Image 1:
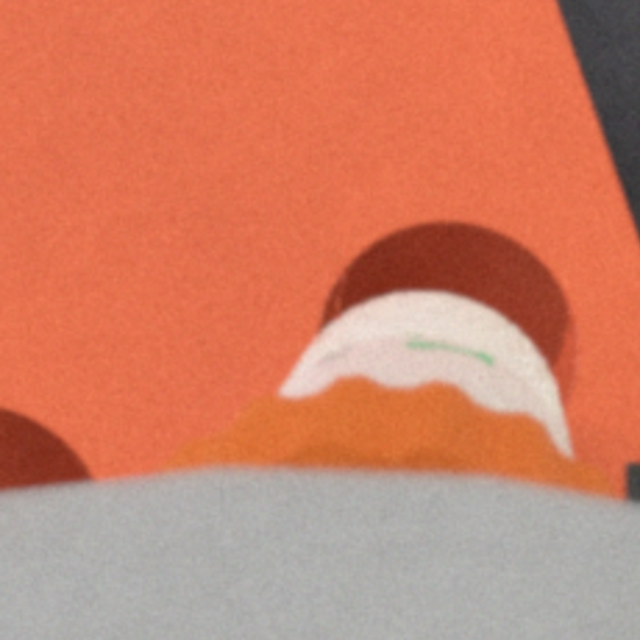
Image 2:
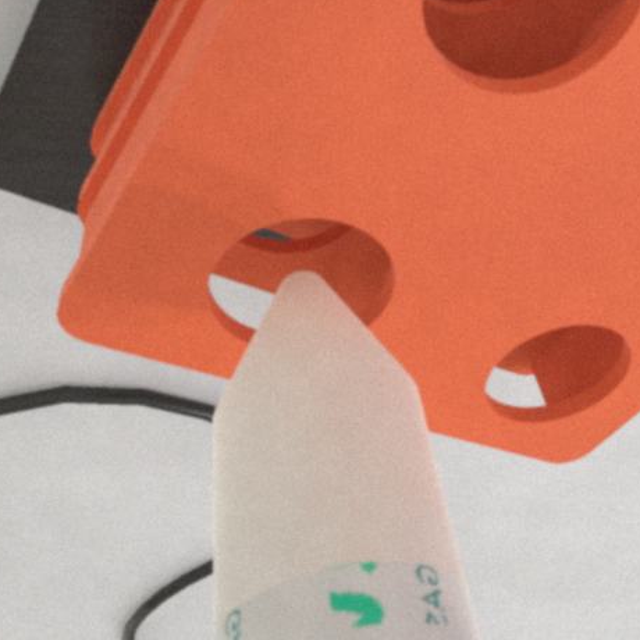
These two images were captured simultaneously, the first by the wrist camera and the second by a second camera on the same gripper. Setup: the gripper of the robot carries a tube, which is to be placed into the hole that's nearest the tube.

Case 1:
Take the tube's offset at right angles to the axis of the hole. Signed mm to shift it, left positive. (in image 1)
-1.6 mm

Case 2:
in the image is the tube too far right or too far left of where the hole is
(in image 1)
too far left

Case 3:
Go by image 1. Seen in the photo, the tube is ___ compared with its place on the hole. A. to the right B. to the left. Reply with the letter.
B

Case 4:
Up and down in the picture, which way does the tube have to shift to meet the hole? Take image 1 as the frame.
Up

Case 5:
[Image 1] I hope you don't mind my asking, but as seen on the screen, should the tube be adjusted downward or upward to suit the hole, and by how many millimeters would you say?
Upward, 2.6 mm

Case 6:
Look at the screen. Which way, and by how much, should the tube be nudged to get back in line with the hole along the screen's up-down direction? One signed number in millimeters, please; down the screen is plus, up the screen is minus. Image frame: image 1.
-2.6 mm
